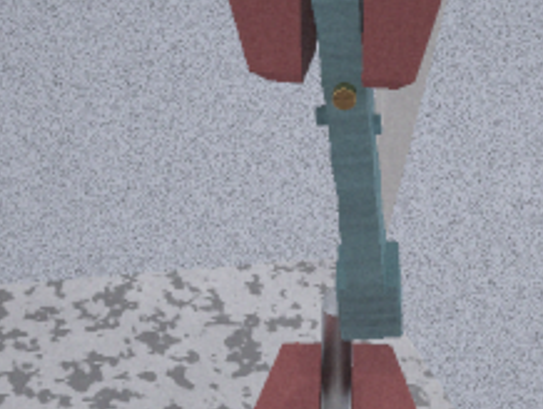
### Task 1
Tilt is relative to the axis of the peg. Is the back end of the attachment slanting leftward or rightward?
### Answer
It slants leftward.
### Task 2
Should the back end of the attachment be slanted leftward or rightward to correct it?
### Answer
It should be slanted rightward.
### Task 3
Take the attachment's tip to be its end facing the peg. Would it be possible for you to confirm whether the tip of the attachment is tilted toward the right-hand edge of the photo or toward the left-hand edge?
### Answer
It is tilted toward the right-hand edge.
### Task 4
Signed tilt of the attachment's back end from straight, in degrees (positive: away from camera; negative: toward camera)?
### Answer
-3°
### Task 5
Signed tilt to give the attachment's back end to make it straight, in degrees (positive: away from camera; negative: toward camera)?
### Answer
+3°
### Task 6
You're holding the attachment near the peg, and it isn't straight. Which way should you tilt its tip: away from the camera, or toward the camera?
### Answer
toward
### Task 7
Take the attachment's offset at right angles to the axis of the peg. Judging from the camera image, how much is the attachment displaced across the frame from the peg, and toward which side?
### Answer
6.0 mm toward the right
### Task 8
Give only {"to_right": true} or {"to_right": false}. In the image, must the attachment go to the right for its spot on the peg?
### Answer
{"to_right": false}
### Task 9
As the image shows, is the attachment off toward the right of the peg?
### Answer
Yes
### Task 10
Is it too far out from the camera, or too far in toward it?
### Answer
Too far in toward the camera, 6.4 mm.
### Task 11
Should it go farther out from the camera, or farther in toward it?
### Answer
Farther out from the camera, 6.4 mm.
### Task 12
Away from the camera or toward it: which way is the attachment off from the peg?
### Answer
toward
